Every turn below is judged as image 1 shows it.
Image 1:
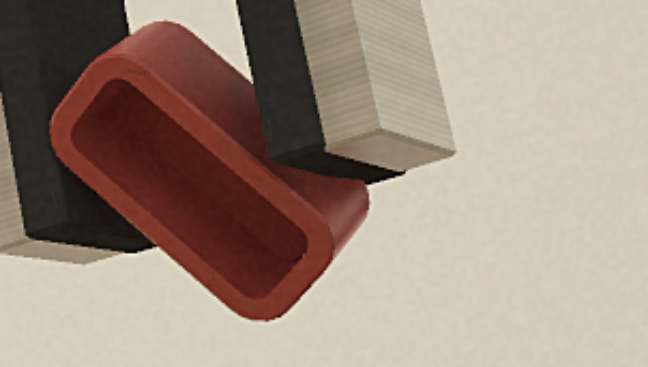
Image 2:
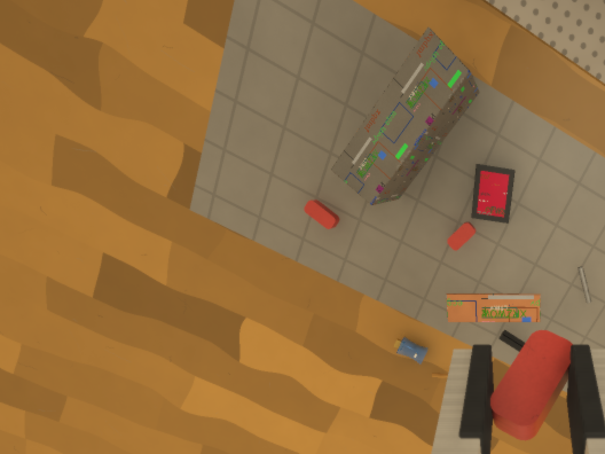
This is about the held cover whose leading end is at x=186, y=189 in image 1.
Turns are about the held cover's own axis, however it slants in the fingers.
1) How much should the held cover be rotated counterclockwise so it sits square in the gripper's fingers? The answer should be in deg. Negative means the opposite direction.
-29
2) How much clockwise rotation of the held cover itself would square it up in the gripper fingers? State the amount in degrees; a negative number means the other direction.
29
